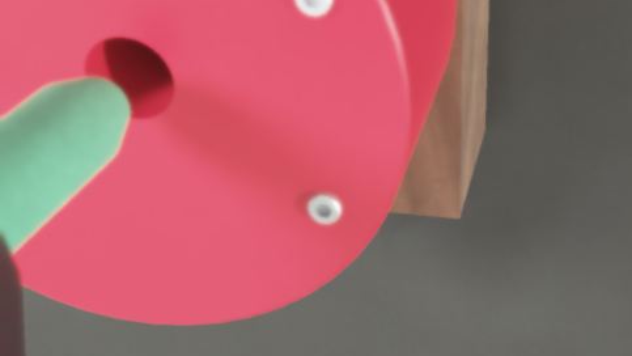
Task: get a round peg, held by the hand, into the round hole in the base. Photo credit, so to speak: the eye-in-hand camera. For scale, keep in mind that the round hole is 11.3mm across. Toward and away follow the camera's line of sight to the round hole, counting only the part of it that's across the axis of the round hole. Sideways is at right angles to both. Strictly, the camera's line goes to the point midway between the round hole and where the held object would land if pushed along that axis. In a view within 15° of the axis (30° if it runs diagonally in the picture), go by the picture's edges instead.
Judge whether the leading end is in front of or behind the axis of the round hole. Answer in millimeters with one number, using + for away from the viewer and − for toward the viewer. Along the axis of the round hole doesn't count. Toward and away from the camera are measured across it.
-0.6

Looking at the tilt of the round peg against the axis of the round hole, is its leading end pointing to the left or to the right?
Right

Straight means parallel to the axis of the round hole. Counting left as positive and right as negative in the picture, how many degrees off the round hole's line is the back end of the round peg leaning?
3.6°

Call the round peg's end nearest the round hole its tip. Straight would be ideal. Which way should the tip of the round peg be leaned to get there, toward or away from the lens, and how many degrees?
Toward the lens, 1.9°

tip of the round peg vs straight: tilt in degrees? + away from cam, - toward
+1.9°
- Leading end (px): (98, 105)
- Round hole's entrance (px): (129, 78)
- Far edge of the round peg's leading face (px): (81, 125)
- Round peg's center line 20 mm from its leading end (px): (17, 174)
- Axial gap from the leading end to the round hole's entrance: 9.7 mm
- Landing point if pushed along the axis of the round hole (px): (129, 73)
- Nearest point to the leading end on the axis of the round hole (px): (99, 111)
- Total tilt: 4.1 degrees
